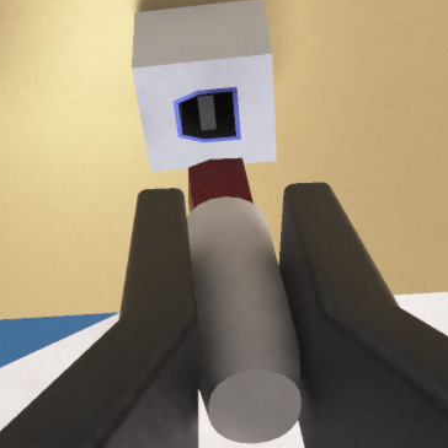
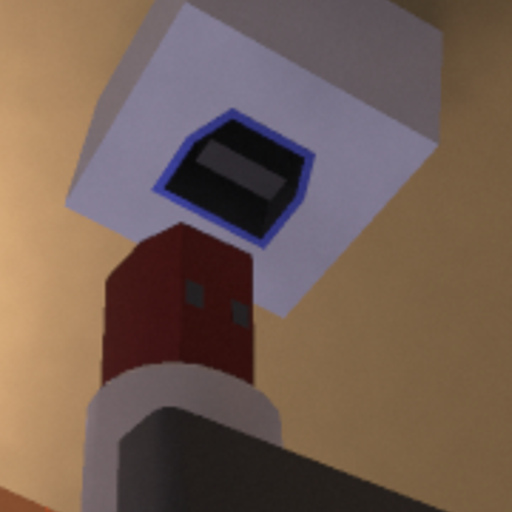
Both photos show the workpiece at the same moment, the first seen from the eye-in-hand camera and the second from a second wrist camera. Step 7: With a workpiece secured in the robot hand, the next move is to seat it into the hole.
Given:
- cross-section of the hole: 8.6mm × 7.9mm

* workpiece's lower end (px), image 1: (214, 182)
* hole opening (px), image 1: (207, 116)
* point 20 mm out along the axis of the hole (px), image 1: (212, 216)
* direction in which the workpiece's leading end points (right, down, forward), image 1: [0.01, -0.51, 0.86]
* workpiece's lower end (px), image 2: (185, 266)
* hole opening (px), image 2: (239, 177)
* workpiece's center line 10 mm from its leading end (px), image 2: (183, 388)
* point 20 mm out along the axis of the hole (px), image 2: (203, 370)
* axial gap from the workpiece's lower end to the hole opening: 11 mm
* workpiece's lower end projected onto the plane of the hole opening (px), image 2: (207, 165)
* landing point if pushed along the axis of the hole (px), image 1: (211, 129)
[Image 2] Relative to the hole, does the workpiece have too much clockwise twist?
Yes.
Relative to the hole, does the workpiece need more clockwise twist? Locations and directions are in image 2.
No.
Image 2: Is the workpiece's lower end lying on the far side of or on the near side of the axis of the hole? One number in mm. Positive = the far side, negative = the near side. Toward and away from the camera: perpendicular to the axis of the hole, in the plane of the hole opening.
-1
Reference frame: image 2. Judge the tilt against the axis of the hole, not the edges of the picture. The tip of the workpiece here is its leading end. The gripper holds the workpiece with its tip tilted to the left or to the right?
The tip is tilted to the left.
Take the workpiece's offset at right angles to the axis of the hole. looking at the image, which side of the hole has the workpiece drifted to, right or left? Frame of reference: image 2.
left
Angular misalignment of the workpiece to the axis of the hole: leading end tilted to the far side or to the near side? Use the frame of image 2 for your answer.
near side
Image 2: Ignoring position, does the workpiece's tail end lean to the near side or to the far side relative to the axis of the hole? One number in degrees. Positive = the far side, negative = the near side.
+8
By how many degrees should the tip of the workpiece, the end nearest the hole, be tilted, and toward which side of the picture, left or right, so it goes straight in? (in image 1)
4° to the right
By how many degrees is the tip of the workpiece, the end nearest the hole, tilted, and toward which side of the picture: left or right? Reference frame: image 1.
4° to the left
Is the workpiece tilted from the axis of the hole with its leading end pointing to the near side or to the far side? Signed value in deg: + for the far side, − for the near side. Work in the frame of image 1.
+11
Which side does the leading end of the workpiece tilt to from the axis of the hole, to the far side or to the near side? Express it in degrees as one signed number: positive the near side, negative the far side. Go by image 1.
-11
